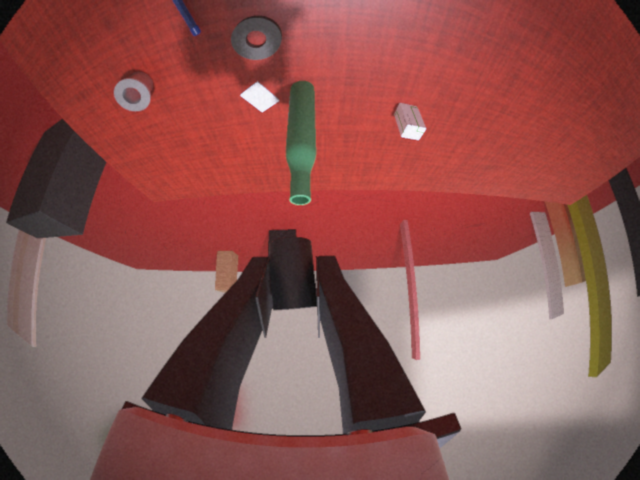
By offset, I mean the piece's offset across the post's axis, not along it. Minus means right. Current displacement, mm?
5.6 mm

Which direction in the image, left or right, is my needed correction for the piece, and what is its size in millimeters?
Right, 5.6 mm

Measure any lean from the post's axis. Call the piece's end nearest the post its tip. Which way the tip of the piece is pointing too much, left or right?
It points too much to the left.

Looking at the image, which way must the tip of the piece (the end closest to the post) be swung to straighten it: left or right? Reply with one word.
right

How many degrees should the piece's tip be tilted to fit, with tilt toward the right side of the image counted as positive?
5°

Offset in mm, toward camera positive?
33.1 mm

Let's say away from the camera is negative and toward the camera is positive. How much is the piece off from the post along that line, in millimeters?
+33.1 mm
